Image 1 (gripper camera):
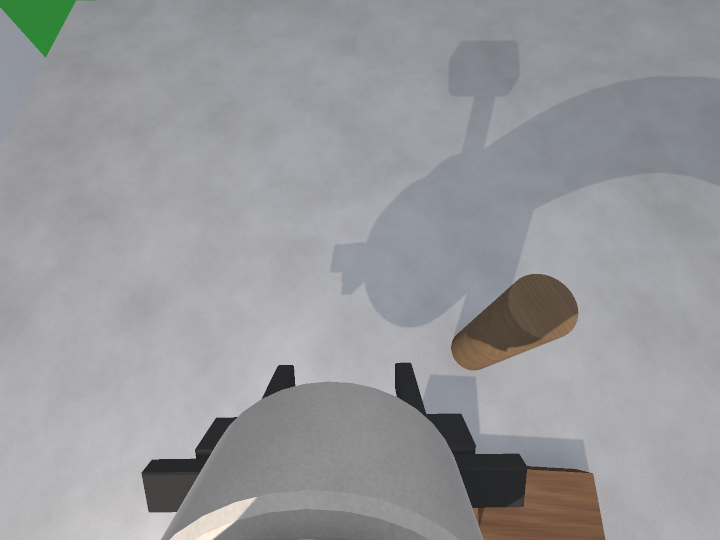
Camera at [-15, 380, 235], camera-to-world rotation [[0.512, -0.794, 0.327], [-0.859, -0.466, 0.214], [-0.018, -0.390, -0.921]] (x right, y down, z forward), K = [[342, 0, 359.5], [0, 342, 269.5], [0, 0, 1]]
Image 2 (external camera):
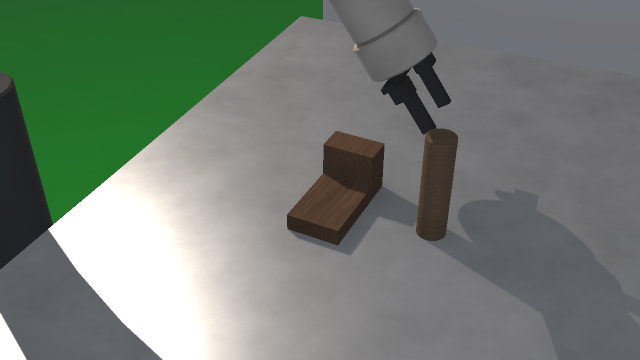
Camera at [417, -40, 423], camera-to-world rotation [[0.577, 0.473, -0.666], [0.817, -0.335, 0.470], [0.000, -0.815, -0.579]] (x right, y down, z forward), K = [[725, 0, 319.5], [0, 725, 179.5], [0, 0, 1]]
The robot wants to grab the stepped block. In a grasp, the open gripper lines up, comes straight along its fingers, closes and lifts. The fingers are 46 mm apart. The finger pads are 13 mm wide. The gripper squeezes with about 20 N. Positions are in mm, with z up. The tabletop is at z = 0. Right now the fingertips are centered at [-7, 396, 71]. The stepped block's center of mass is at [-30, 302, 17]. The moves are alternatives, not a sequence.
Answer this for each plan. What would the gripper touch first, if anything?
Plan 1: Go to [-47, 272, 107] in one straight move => Nothing
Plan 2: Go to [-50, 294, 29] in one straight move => The stepped block
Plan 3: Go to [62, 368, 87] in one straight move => The cylinder
